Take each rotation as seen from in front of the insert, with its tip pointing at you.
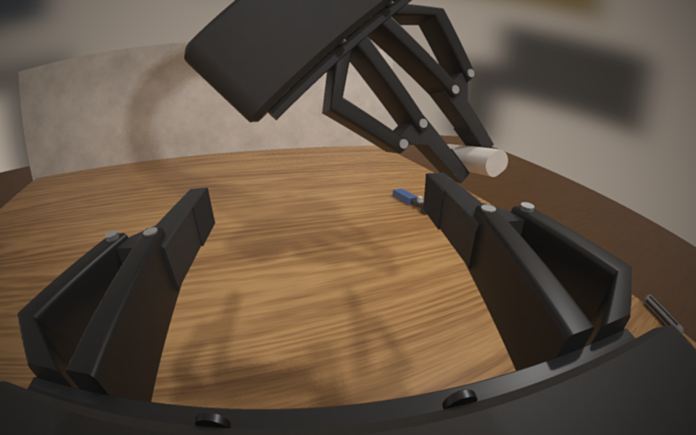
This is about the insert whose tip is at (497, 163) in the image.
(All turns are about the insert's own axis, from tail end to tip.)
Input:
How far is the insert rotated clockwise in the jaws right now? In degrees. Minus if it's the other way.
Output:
13

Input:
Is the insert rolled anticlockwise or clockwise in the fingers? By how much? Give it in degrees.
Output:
Clockwise, 13°
